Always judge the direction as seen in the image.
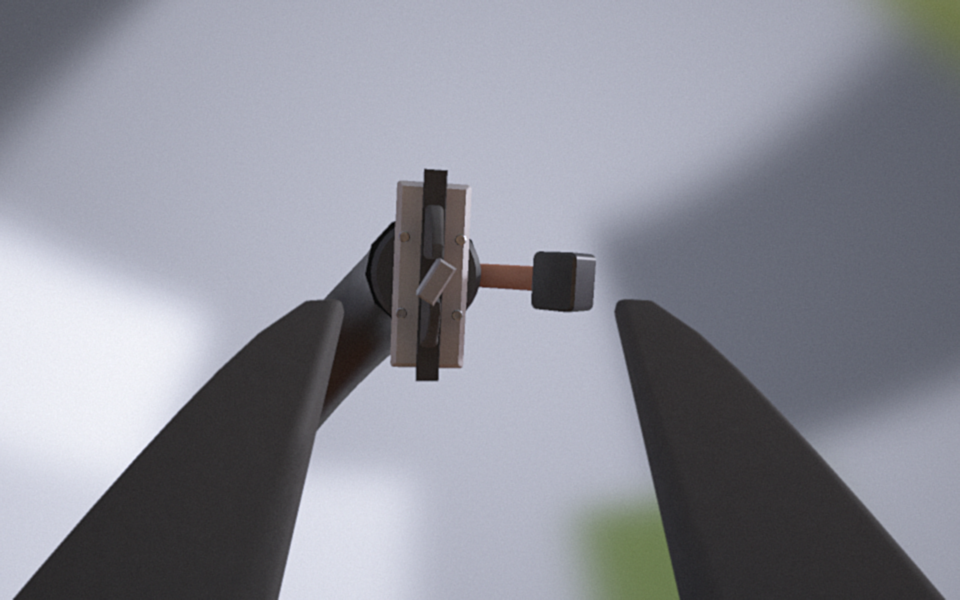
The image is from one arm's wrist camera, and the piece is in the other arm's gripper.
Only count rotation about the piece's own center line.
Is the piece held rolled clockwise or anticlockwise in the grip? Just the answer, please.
Clockwise
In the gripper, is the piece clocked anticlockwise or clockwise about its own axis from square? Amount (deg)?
30° clockwise
